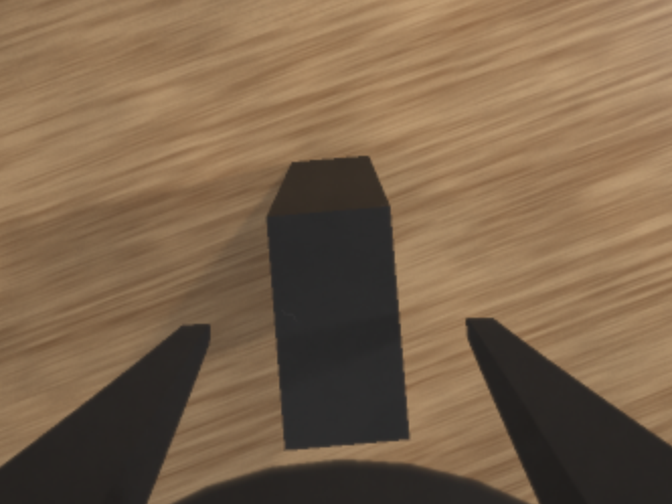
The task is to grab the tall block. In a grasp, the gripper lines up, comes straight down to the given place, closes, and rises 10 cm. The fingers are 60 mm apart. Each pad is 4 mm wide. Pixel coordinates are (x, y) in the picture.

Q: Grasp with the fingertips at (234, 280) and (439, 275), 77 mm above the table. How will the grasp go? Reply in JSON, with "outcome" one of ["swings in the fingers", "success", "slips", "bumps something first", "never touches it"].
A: {"outcome": "success"}
